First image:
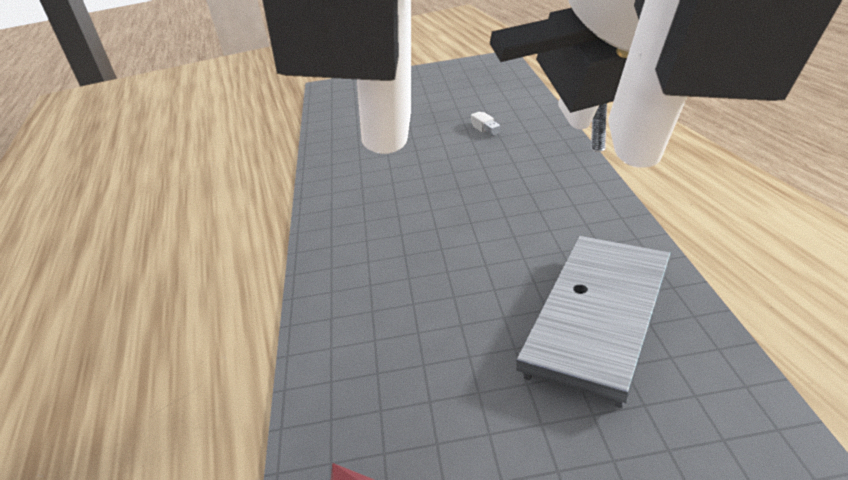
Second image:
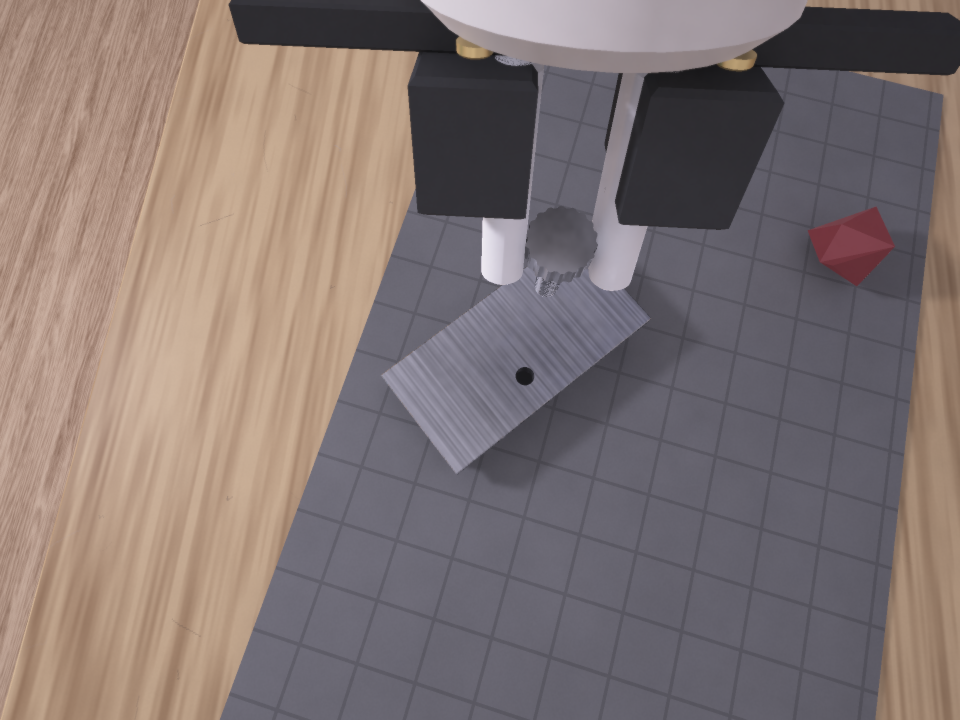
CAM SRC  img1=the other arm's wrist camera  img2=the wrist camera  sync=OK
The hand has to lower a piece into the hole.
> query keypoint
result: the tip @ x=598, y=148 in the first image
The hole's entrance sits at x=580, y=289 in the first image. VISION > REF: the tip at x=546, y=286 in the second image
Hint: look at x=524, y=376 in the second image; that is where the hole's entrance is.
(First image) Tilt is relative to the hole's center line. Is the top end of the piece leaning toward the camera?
No
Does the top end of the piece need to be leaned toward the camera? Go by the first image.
Yes
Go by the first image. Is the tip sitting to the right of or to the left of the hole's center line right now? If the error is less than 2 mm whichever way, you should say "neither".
Right
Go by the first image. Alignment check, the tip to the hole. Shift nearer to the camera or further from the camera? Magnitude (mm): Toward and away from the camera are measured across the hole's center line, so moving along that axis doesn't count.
Further, 3 mm
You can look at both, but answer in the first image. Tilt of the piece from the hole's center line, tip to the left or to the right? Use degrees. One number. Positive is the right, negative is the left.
1.0
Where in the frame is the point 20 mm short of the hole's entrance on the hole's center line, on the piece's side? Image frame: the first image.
x=581, y=257
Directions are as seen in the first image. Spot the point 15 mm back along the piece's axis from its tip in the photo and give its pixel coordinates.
x=599, y=114
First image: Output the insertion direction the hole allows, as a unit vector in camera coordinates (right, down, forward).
[0.12, 0.81, 0.58]
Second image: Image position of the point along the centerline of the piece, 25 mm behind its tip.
x=559, y=247
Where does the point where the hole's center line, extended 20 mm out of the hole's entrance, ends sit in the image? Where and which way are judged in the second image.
x=529, y=364
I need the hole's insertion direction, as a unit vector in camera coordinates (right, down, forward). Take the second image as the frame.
[-0.01, 0.24, 0.97]
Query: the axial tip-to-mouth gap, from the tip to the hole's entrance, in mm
81 mm
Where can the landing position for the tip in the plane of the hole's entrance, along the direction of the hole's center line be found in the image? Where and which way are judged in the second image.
x=520, y=362
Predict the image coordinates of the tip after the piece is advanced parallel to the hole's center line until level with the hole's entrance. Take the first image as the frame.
x=589, y=294
